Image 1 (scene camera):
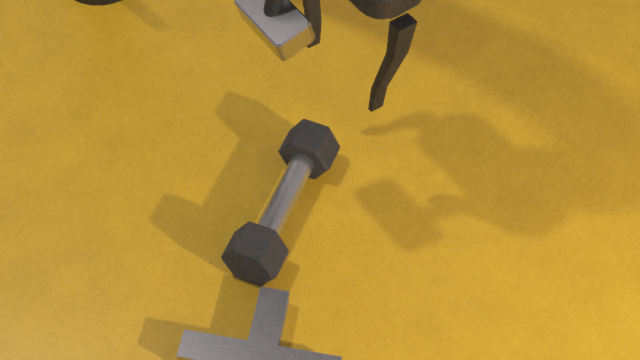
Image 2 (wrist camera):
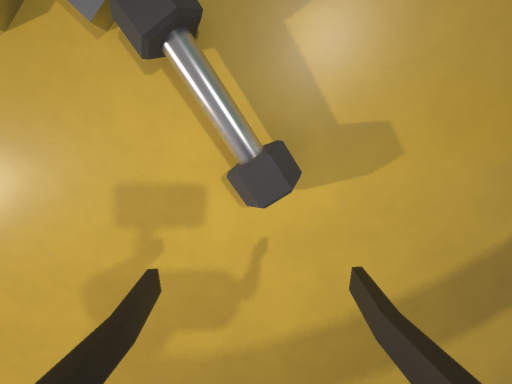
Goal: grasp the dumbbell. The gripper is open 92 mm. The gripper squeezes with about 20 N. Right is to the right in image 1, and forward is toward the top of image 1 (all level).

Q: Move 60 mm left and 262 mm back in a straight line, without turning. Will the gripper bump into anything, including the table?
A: No.
